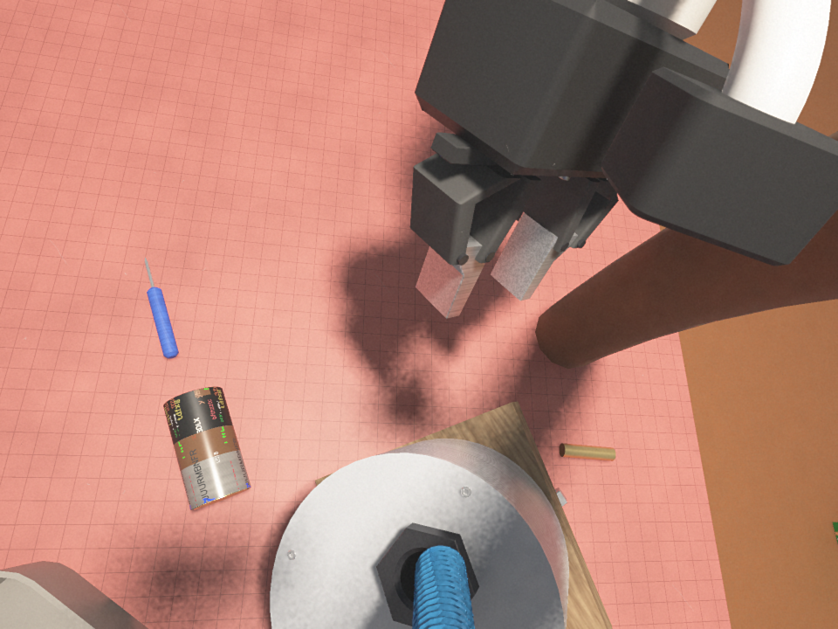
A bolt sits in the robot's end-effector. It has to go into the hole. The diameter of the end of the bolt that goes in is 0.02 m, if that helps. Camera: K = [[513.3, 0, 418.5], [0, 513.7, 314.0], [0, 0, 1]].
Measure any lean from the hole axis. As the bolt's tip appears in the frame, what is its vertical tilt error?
Tip tilted up

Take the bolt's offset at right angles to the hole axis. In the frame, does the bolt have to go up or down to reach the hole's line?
It has to go down in the frame.

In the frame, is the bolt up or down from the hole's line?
It's up from the line in the frame.

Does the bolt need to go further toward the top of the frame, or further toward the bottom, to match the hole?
Further toward the bottom

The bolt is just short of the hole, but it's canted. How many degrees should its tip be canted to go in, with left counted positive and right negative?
-16°

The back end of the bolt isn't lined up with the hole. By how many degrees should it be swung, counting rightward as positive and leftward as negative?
-16°

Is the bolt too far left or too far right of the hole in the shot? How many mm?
Right, 7.7 mm
